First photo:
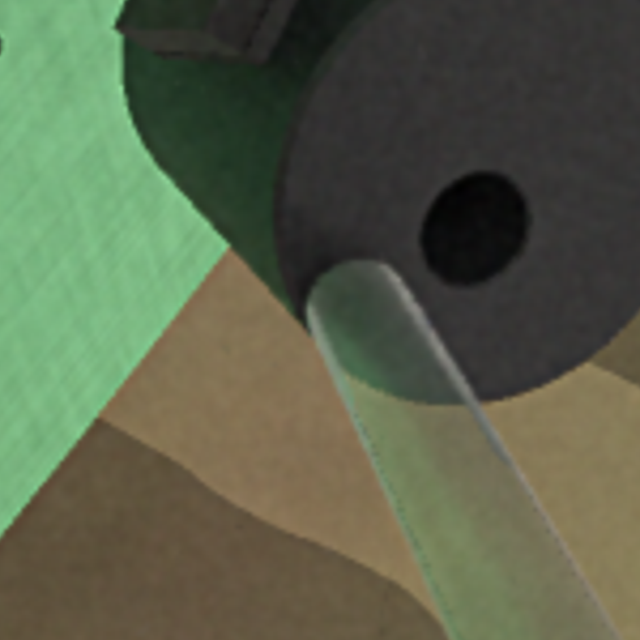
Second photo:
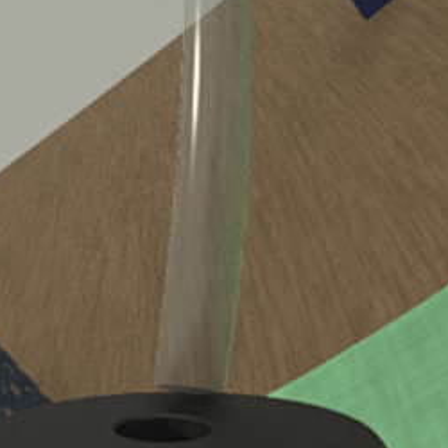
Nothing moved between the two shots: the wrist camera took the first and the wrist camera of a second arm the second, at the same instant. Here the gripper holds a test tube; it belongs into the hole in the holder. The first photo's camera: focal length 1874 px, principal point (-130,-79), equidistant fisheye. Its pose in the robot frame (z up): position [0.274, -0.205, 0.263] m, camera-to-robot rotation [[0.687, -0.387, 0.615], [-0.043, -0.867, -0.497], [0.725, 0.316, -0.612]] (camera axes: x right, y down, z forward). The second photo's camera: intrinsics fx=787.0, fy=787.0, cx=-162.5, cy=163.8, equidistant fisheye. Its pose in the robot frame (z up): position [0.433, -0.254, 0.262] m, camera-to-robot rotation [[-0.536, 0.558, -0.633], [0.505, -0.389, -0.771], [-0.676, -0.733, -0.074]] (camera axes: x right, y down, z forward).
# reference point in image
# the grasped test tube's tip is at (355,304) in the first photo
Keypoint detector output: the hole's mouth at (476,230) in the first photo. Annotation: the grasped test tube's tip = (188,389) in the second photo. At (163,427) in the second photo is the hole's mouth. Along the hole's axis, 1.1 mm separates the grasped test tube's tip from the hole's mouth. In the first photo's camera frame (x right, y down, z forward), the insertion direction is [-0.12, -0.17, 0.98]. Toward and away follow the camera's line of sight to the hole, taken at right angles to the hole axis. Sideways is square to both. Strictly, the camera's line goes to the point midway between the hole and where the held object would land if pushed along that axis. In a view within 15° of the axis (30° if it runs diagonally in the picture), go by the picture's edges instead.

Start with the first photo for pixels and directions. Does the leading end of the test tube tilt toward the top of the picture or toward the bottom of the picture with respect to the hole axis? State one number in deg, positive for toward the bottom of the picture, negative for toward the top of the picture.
-6
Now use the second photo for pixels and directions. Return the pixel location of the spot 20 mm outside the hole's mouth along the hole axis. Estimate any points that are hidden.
(167,221)
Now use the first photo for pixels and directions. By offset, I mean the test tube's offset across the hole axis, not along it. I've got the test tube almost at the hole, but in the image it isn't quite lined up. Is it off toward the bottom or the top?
bottom
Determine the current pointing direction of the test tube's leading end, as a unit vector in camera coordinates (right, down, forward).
[0.05, -0.16, 0.99]
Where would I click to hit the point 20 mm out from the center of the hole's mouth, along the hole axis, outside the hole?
(588,318)
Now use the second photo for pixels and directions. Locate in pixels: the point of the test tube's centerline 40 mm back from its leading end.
(217,39)
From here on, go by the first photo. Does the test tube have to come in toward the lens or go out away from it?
out
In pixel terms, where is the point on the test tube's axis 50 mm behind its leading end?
(521,617)
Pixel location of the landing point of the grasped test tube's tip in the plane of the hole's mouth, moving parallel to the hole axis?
(350,299)
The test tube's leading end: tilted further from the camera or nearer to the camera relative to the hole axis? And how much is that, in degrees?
further, 8°
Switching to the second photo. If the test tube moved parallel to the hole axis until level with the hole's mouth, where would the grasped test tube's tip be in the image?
(187,398)
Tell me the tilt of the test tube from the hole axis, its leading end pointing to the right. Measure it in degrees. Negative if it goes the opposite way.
-6
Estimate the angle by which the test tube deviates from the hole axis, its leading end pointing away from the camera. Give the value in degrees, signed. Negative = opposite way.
-7
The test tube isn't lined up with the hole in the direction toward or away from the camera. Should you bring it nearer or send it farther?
Nearer
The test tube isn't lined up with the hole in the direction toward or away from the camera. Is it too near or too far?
Too far
